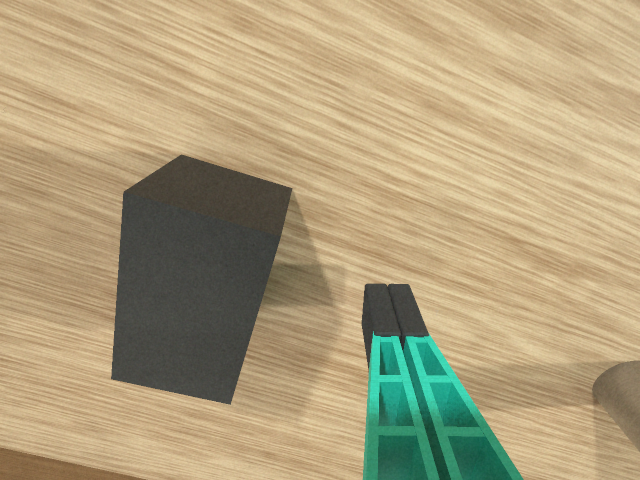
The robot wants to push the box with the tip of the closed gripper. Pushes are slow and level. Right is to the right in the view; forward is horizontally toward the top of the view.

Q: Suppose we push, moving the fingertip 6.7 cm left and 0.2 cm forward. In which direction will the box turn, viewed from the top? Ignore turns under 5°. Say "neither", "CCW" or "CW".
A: CW

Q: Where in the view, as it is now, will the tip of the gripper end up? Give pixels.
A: (201, 300)

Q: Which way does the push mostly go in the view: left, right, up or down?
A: left

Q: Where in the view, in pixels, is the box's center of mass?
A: (205, 279)

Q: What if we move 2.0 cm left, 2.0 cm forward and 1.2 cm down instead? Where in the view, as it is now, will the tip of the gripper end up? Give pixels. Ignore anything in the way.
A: (329, 240)
